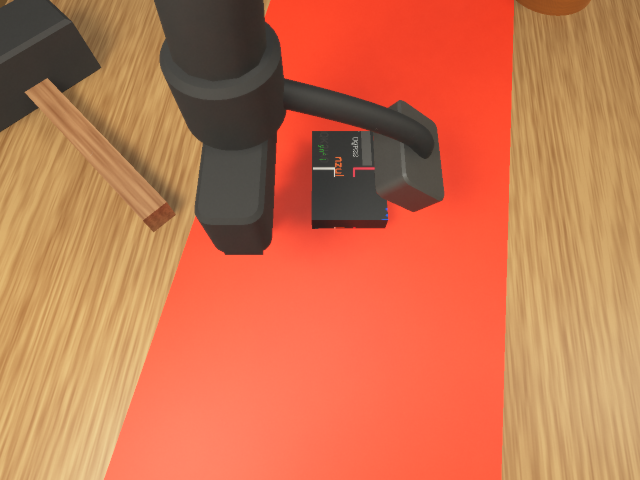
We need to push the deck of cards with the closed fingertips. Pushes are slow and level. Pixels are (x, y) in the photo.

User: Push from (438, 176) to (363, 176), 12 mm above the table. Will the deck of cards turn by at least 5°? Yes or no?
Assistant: No
